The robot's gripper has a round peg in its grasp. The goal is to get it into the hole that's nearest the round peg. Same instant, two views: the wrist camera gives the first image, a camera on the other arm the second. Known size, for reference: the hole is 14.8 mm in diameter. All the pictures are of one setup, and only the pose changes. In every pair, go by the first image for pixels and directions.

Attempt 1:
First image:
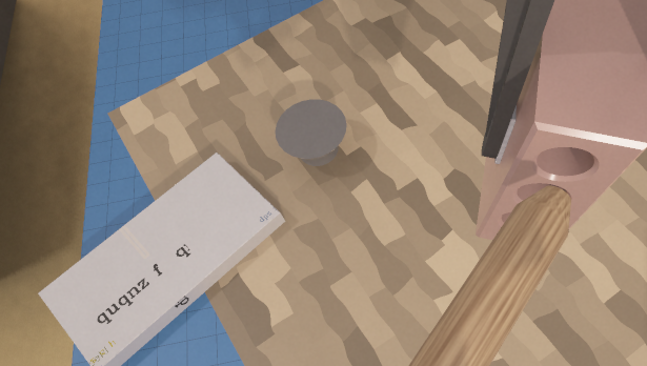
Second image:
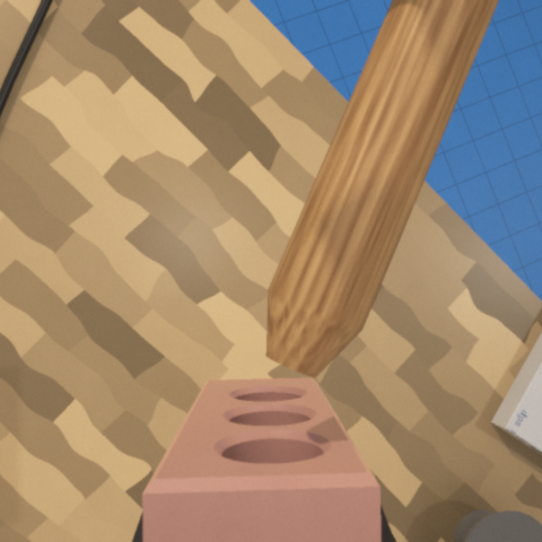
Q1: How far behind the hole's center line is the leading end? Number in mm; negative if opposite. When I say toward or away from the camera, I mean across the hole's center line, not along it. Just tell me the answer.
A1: -4.2
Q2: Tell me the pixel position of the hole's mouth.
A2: (564,165)
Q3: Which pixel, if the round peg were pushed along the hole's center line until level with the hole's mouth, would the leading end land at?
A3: (559,156)

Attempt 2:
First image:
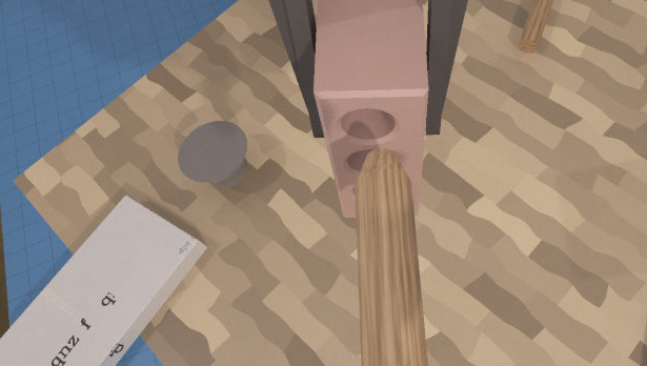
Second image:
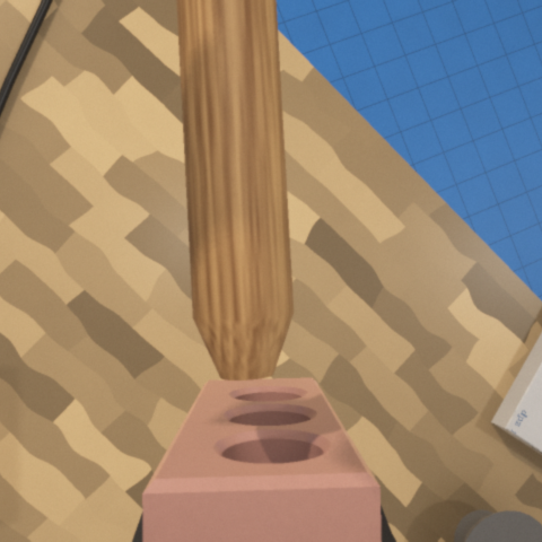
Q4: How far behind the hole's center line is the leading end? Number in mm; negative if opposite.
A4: -2.2
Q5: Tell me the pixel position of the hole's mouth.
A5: (367,127)
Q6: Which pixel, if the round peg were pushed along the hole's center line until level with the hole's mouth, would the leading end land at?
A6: (380,123)
